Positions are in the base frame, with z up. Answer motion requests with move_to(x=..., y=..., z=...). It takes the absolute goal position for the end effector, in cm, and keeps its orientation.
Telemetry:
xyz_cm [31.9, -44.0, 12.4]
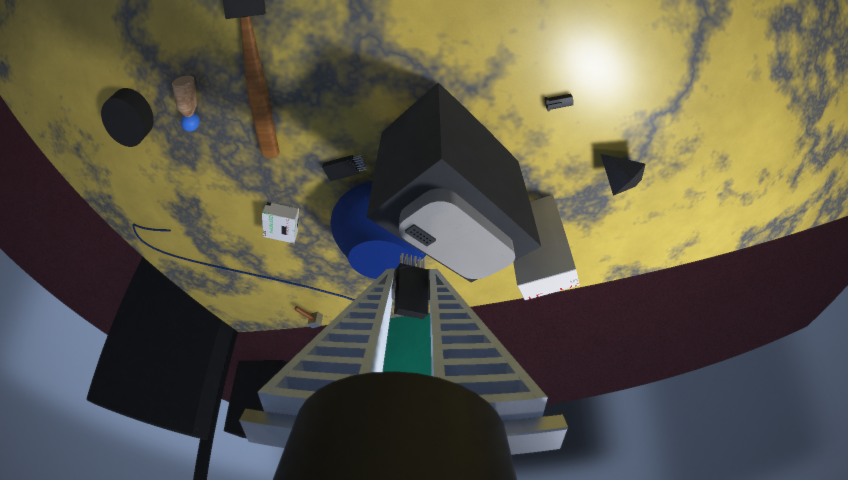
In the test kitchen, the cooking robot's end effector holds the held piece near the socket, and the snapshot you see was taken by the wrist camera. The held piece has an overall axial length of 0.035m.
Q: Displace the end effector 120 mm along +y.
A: move_to(x=31.9, y=-32.0, z=12.4)
